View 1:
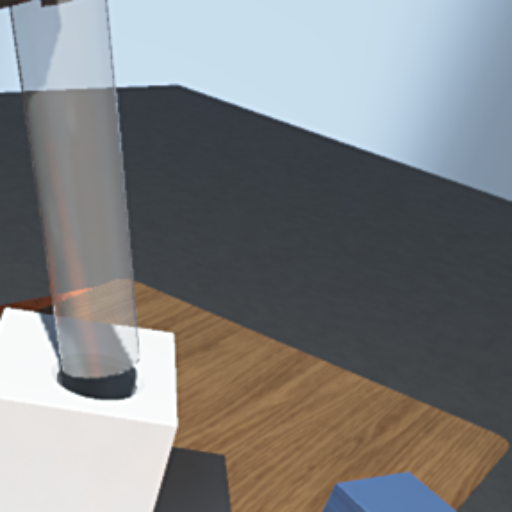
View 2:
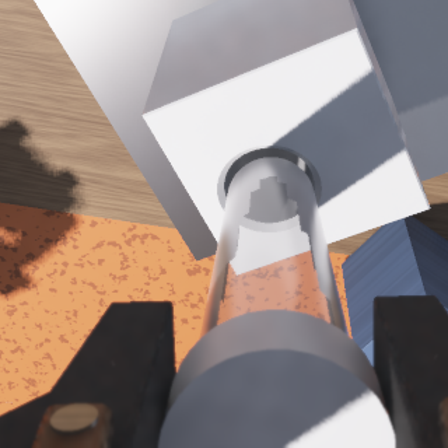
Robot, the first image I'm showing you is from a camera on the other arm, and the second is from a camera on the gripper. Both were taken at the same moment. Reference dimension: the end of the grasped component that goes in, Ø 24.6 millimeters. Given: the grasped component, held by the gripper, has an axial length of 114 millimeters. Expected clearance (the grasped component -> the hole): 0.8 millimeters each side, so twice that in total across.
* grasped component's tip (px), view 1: (101, 365)
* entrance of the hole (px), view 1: (97, 376)
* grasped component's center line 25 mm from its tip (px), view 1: (91, 285)
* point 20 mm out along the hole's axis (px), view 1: (109, 317)
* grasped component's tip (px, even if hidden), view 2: (271, 198)
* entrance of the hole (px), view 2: (269, 190)
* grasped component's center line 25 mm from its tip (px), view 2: (271, 227)
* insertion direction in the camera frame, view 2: [0.00, -0.47, 0.88]
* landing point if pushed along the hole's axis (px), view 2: (270, 191)
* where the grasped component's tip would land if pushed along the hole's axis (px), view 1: (99, 376)
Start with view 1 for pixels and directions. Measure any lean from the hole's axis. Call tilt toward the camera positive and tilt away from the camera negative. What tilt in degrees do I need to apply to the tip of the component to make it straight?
-7°
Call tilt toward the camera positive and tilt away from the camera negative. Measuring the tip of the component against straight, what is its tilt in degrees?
+7°
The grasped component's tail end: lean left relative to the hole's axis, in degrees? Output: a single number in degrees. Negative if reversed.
17
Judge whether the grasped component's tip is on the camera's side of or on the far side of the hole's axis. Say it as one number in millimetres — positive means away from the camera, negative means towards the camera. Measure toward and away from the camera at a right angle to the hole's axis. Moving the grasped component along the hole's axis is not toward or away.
0.3
